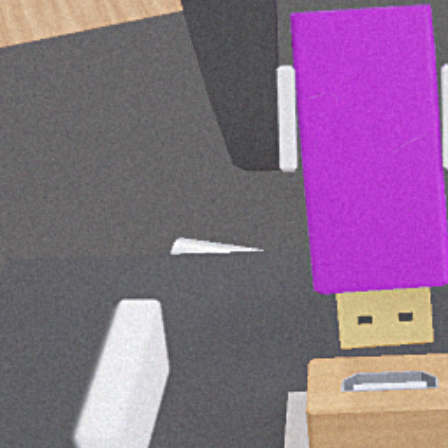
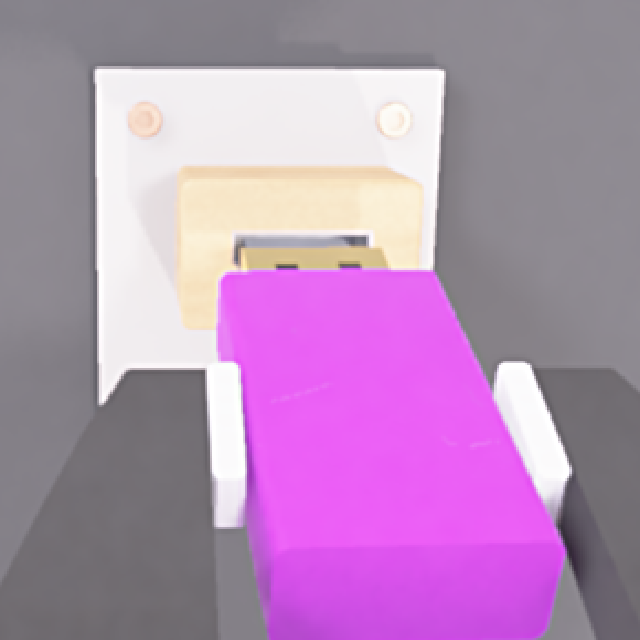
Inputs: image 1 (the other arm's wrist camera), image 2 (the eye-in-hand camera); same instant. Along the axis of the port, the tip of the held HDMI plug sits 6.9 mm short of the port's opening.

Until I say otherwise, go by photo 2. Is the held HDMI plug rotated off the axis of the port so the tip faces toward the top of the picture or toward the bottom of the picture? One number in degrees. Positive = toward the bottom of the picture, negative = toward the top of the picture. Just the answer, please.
-18.1
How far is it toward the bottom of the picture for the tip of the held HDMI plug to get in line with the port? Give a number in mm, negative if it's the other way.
0.0
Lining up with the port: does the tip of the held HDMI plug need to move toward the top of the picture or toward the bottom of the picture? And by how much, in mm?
0.0 mm
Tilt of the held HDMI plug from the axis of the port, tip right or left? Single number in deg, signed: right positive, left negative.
-1.9
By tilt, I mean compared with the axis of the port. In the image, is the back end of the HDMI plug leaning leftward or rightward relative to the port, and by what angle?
Rightward, 1.9°
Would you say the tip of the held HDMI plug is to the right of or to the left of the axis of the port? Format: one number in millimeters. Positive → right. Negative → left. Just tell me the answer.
0.0
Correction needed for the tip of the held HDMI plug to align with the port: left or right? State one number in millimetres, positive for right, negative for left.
0.0
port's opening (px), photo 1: [389, 381]
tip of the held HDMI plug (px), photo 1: [387, 342]
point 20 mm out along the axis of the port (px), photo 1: [384, 266]
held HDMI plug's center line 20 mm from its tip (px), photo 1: [377, 212]
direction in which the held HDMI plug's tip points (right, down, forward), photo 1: [0.06, 0.97, 0.25]
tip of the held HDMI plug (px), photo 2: [310, 266]
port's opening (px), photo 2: [301, 256]
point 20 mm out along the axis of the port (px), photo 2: [328, 290]
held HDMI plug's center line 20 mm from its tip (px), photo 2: [343, 371]
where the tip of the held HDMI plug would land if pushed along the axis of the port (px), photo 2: [301, 256]
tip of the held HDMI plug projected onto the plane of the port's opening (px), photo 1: [389, 381]
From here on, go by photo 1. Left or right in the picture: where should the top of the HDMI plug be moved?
Right
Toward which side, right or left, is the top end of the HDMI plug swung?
left
